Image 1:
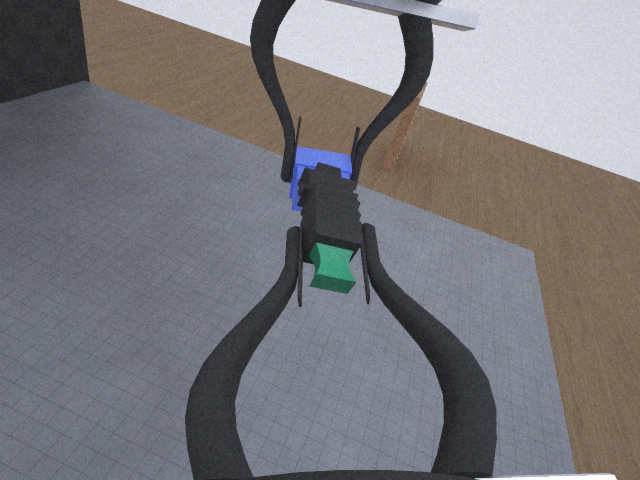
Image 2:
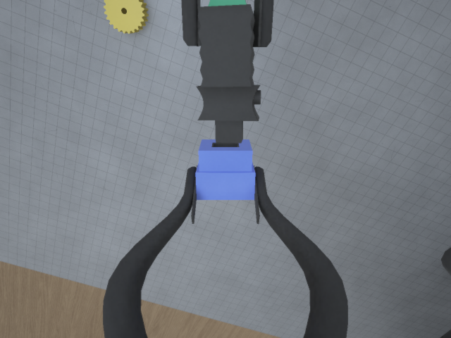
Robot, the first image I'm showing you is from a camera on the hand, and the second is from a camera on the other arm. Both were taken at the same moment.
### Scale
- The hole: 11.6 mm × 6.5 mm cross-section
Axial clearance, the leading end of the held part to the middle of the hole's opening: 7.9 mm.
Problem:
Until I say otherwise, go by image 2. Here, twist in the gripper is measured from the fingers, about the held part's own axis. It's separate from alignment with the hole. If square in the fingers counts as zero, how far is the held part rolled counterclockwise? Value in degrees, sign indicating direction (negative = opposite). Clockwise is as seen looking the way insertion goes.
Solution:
-23
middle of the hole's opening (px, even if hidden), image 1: (319, 198)
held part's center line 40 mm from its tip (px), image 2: (228, 28)
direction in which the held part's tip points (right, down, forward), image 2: [0.01, 0.95, 0.33]
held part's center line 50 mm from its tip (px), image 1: (331, 263)
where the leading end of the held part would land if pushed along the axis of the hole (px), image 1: (326, 158)
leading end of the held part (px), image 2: (229, 141)
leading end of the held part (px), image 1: (327, 169)
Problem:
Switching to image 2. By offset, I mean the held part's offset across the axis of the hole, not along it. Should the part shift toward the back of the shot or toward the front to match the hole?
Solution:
Toward the back
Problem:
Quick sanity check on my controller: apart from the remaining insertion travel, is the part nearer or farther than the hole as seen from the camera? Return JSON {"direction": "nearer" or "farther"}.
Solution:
{"direction": "nearer"}
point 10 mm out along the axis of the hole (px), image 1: (320, 213)
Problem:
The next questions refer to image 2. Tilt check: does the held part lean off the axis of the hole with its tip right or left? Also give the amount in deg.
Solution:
right, 1°
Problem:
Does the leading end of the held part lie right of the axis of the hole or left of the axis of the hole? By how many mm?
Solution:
right, 2 mm
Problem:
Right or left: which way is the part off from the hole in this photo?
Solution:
It's off to the right.
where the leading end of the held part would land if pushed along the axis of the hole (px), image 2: (229, 160)
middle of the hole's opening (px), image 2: (225, 144)
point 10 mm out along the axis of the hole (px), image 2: (225, 124)
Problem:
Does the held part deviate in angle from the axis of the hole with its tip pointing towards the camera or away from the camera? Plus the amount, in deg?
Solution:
towards, 2°
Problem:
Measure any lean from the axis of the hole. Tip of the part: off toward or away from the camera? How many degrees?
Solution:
Toward, 2°
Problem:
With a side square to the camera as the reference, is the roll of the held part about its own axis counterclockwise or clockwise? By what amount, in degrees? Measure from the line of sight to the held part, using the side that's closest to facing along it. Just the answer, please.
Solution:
clockwise, 8°
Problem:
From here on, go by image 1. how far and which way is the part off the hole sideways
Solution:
4 mm right
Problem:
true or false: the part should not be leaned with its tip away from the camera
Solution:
false
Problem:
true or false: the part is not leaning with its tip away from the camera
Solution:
true
